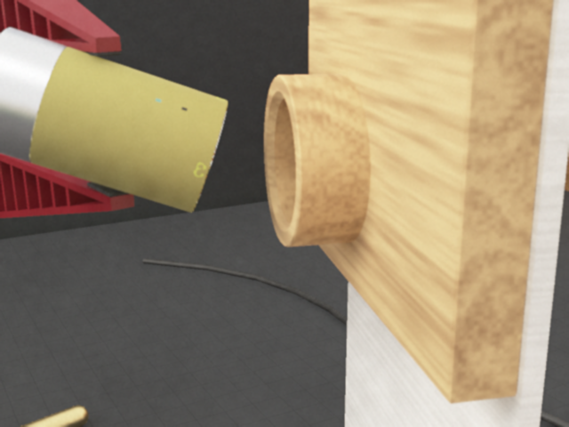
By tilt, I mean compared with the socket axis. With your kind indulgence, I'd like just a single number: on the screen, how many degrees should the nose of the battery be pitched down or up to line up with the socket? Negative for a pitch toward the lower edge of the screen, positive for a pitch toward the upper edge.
+20.6°

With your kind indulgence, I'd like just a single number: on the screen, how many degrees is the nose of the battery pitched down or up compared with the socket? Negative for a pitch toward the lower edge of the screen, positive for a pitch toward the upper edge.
-20.6°

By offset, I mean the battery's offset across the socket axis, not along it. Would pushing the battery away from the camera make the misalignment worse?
Yes

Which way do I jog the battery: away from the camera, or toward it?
toward

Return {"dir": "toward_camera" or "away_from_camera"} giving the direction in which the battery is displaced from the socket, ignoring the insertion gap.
{"dir": "away_from_camera"}

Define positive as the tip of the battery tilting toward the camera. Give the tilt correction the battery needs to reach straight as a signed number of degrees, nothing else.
-3.3

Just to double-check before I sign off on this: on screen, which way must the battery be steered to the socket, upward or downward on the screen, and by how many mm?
Downward, 2.2 mm
